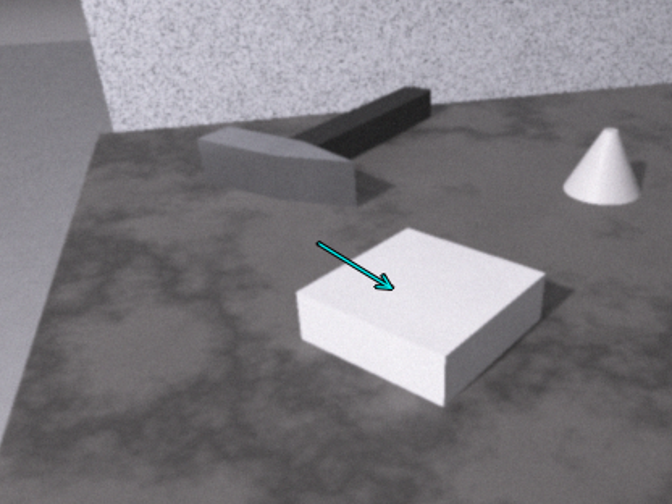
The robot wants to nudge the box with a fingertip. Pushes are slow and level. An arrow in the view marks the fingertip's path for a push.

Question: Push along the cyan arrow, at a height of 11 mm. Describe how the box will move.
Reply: It slides along with almost no turn.
